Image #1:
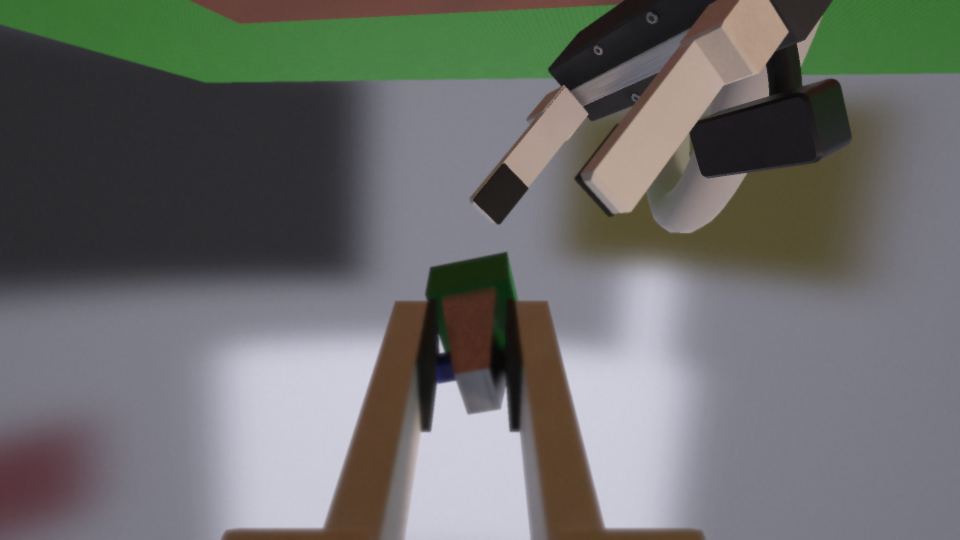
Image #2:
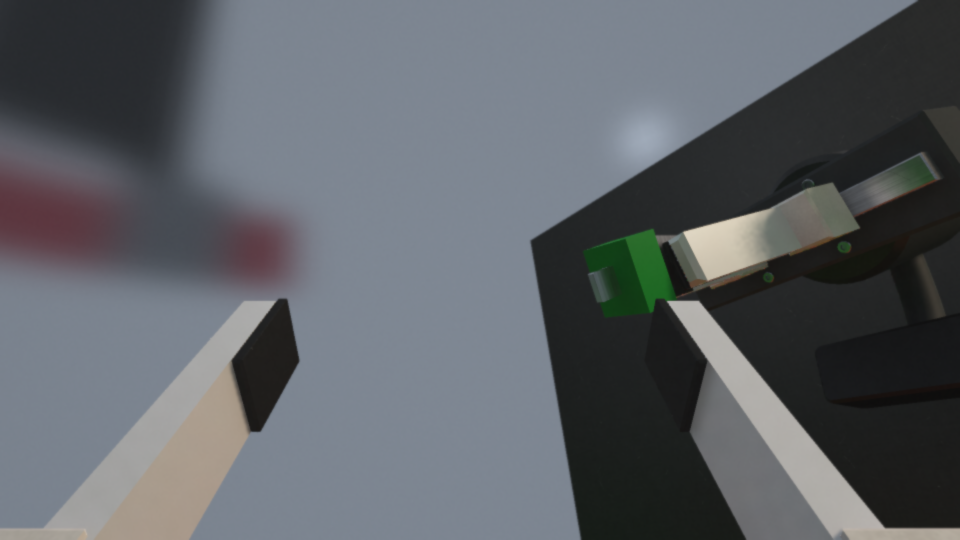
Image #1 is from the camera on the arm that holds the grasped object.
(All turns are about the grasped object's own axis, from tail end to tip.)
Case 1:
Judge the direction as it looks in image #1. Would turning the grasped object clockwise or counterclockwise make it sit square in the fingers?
Clockwise
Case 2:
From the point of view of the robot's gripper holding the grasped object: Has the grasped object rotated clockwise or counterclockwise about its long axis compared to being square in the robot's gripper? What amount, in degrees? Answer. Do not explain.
13° counterclockwise
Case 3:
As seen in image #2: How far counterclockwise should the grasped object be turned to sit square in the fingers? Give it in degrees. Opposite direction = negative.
13
